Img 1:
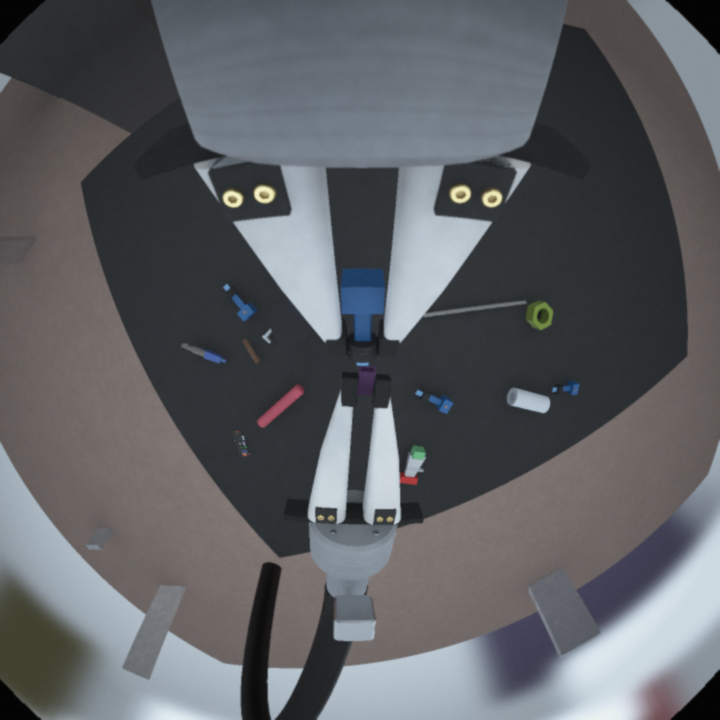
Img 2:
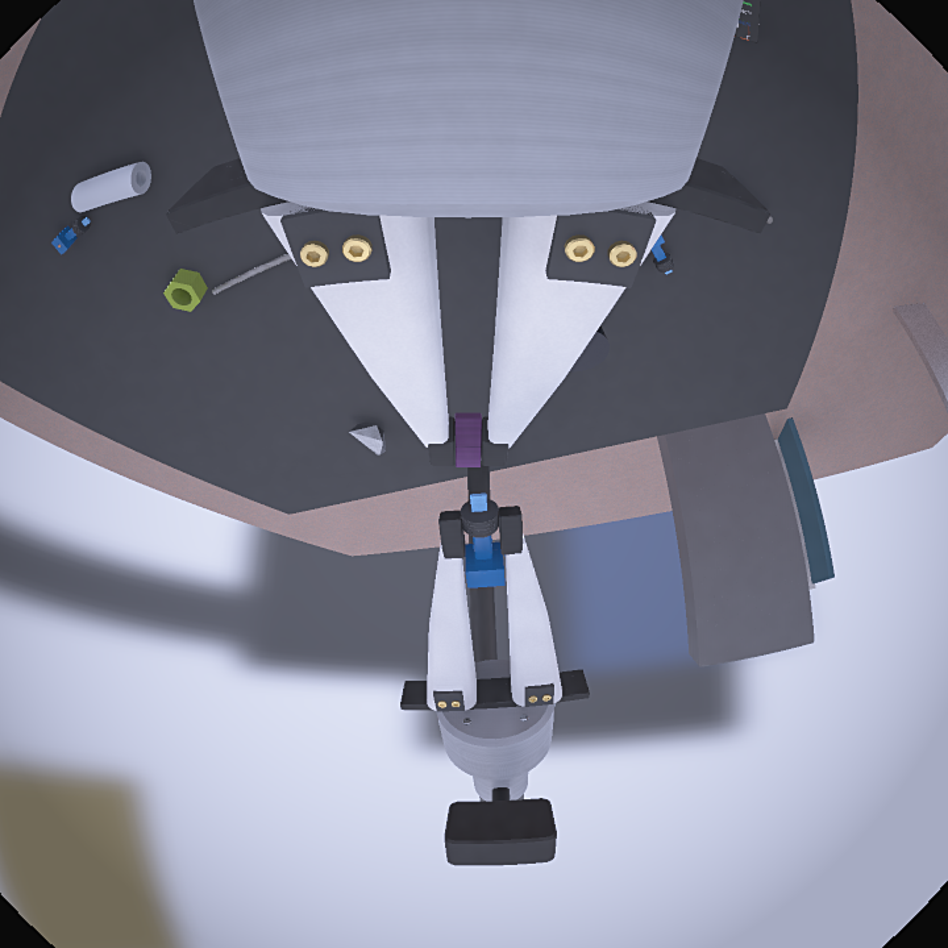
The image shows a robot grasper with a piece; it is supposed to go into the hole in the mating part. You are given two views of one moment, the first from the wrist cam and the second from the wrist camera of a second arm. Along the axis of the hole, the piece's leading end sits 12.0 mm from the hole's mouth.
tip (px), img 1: [362, 364]
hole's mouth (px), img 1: [367, 369]
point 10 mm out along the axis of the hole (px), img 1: [369, 358]
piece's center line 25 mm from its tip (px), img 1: [362, 331]
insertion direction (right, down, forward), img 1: [-0.07, 0.68, 0.73]
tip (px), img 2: [478, 495]
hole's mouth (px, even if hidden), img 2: [468, 463]
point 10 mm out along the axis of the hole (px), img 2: [468, 481]
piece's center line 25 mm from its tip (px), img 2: [481, 532]
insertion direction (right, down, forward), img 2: [0.00, -0.81, -0.59]
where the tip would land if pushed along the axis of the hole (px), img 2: [478, 473]
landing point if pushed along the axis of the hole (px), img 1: [360, 377]

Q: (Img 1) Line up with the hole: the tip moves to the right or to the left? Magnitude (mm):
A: right, 3 mm

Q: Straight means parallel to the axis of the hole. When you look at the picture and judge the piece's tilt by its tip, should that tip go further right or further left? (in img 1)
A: The tip should go further left.

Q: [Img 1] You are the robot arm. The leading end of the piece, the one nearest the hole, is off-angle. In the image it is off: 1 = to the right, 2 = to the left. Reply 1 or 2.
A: 1

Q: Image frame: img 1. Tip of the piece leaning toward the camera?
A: Yes

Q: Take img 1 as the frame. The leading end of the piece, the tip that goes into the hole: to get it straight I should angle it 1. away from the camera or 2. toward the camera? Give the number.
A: 1

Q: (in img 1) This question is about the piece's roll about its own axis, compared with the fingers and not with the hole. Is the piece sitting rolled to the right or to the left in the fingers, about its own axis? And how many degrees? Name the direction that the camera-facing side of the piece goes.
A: Hard to tell from this view: somewhere between 20 degrees left and 9 degrees right. A closer look or another angle would help.

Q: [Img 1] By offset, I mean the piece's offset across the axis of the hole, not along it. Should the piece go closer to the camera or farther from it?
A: Farther

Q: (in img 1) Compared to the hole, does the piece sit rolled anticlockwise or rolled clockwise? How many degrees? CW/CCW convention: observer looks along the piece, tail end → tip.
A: Can't tell exactly from this view: somewhere between 14 degrees clockwise and 15 degrees anticlockwise. A closer look or another angle would help.

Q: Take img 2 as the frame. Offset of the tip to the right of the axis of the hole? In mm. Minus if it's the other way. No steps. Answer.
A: 4

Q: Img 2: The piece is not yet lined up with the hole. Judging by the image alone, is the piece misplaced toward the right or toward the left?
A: Toward the right
